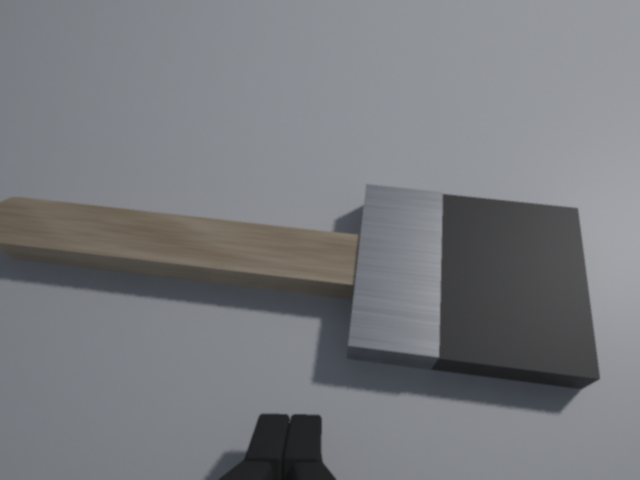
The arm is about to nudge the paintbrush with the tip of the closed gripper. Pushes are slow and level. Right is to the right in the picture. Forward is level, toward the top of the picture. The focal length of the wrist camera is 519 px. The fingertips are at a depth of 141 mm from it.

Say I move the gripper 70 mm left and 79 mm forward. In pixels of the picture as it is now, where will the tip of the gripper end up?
(95, 198)

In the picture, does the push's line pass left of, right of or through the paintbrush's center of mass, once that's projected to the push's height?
Left of it

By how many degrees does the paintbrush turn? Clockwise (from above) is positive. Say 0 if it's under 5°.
13
